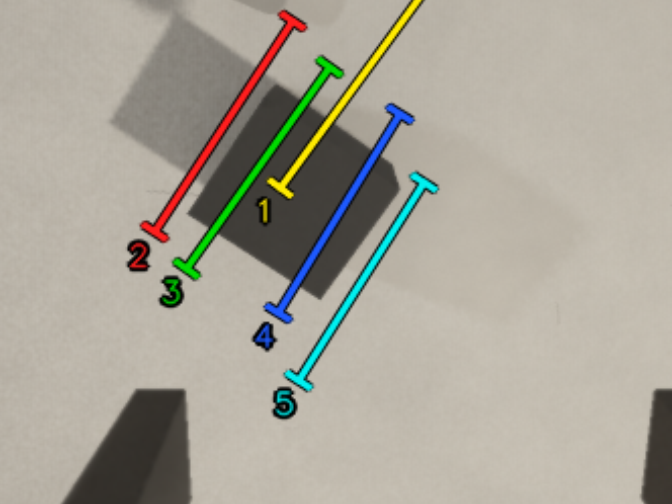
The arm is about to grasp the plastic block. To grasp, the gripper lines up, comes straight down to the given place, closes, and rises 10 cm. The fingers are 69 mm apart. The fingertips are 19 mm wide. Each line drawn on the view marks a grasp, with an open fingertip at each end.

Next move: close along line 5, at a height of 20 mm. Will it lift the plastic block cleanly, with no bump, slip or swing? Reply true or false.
false
